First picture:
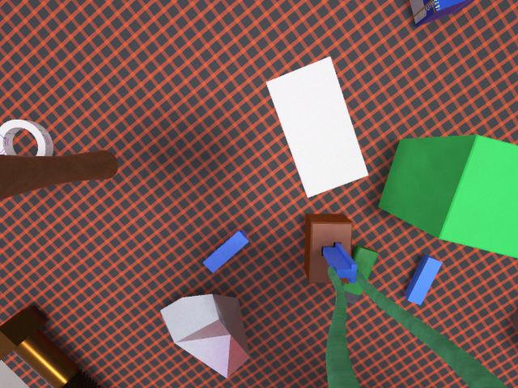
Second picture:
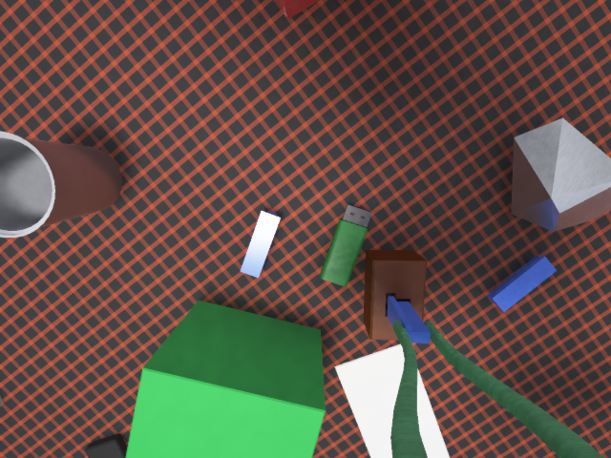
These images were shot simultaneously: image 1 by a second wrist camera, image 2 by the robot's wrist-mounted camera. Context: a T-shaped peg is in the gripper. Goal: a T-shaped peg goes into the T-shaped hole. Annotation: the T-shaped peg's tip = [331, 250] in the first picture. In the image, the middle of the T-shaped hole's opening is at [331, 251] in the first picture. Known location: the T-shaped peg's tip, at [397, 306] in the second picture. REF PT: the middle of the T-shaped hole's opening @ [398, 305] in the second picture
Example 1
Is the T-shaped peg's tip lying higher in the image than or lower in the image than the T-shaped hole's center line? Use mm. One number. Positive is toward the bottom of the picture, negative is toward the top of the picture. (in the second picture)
0.5
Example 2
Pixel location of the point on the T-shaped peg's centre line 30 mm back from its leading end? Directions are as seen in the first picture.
[343, 269]
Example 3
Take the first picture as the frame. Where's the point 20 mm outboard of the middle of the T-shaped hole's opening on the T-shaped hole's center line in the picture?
[338, 263]
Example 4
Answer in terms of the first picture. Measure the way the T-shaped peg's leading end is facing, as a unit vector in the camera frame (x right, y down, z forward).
[0.01, -0.17, 0.99]
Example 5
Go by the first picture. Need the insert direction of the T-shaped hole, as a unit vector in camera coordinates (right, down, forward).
[0.01, -0.17, 0.99]
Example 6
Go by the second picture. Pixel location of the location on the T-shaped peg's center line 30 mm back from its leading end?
[413, 331]
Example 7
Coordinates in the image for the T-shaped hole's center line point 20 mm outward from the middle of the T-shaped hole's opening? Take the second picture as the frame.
[407, 321]
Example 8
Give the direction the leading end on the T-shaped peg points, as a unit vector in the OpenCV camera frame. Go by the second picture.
[0.01, -0.17, 0.99]
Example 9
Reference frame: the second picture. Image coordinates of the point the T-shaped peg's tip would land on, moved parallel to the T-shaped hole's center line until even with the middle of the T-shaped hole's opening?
[397, 306]
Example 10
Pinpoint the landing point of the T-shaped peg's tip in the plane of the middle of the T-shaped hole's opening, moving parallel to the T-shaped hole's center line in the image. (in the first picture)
[331, 250]
